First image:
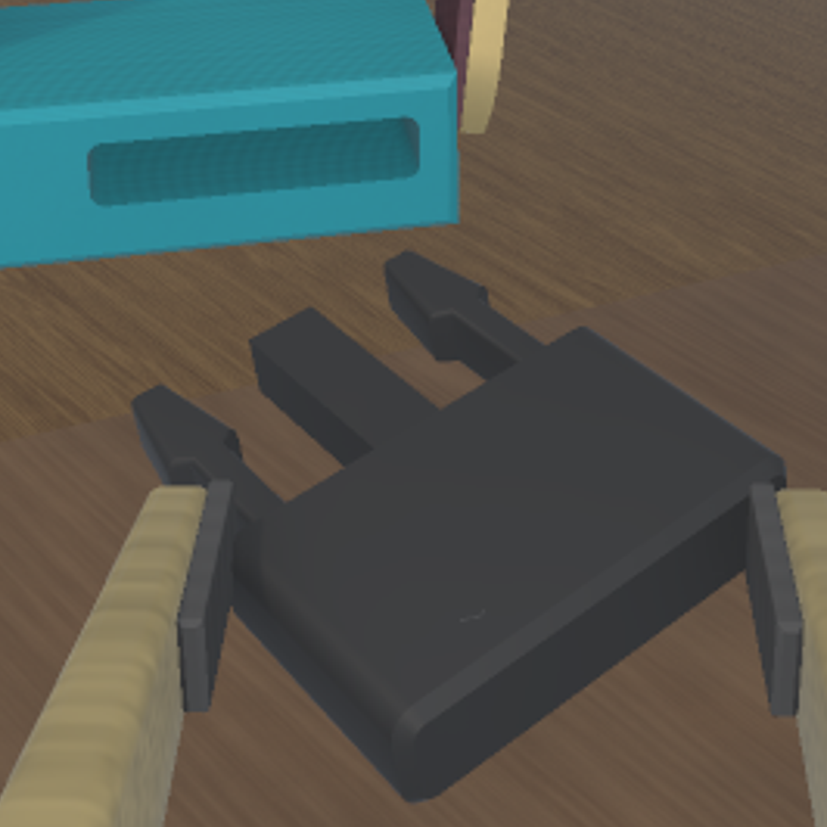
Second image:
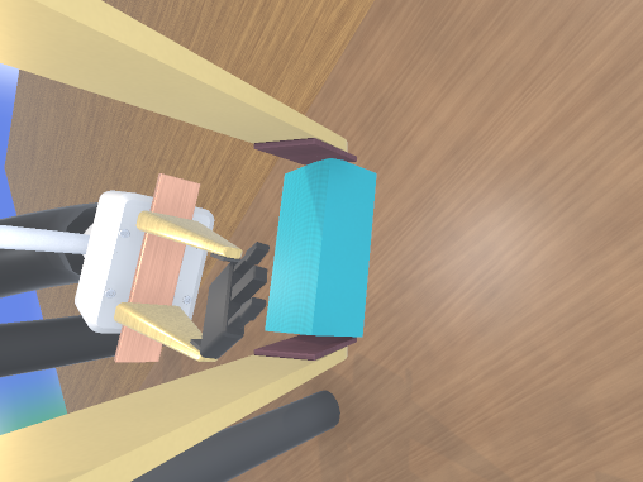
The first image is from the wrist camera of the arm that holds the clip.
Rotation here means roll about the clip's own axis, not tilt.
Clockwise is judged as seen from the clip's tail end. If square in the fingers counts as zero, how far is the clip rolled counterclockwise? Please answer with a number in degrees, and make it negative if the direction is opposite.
9

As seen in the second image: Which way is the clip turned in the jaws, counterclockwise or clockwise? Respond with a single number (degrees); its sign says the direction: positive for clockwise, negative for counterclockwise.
9

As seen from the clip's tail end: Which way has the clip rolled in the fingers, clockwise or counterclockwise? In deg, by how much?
Counterclockwise, 9 degrees
